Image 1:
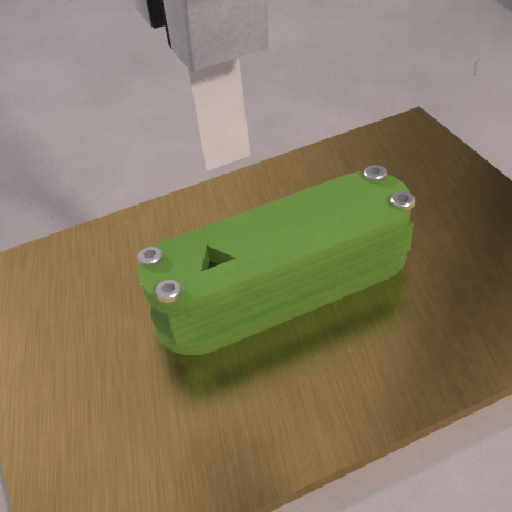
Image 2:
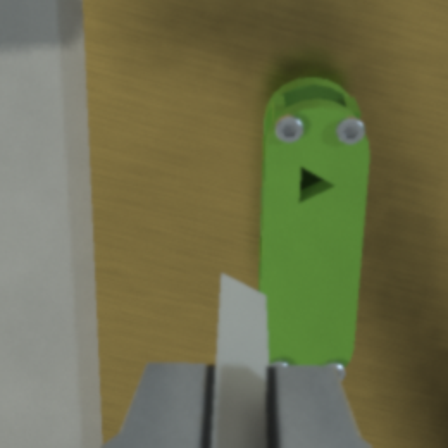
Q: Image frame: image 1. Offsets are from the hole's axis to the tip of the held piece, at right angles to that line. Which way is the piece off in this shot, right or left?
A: It's off to the right.
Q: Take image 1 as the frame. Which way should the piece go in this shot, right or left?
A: It should go left.
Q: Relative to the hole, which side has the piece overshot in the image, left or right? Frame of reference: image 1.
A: Right
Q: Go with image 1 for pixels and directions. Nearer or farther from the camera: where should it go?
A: farther
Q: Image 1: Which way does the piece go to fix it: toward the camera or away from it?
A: Away from the camera, 17.7 mm.
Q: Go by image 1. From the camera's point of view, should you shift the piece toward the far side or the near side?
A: The far side
